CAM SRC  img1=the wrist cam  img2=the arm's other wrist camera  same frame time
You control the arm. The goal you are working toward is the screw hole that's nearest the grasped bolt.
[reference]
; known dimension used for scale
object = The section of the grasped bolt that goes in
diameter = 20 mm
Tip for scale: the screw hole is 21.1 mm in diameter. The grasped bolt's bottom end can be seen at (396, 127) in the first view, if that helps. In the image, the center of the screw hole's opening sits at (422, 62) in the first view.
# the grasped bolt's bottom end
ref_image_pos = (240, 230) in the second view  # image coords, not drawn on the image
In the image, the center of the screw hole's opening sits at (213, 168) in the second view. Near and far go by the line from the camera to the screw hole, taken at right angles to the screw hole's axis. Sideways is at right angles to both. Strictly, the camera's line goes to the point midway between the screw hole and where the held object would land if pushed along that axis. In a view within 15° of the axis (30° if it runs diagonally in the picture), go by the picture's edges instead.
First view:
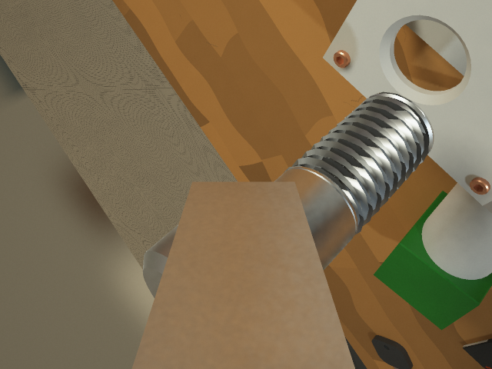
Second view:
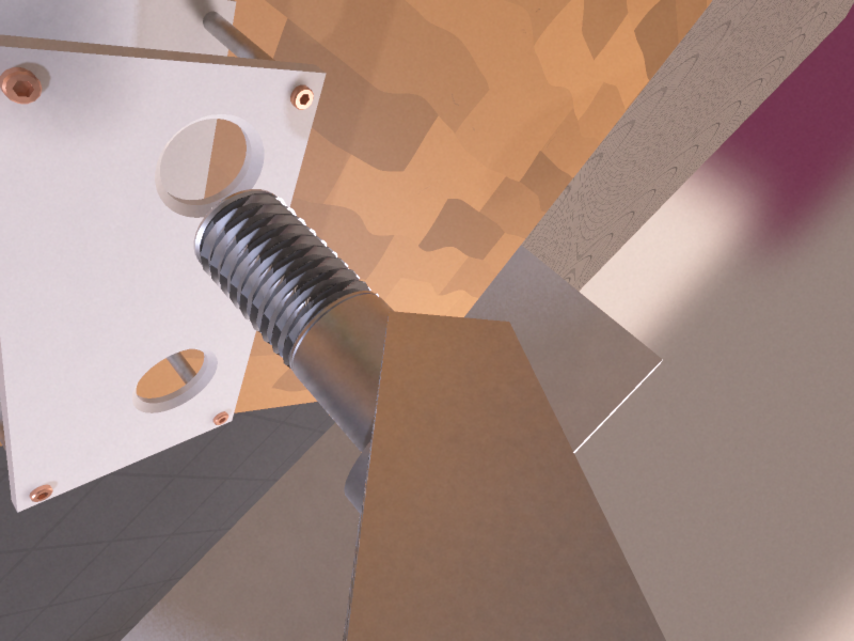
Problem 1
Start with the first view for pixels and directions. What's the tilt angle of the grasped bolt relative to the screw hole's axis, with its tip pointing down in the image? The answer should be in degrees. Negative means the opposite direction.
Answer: 0
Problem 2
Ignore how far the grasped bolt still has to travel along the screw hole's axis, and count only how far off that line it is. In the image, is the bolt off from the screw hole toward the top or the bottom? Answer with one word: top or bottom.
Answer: bottom
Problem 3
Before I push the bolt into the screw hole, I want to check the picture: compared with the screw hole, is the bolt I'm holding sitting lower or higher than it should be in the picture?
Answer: lower
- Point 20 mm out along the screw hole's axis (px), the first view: (379, 101)
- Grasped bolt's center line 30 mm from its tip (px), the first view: (319, 203)
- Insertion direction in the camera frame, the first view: [0.68, -0.58, 0.45]
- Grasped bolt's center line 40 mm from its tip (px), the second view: (372, 372)
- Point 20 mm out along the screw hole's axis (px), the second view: (265, 222)
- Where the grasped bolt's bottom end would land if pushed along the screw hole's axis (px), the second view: (181, 168)
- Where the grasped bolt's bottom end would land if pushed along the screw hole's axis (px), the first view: (441, 82)
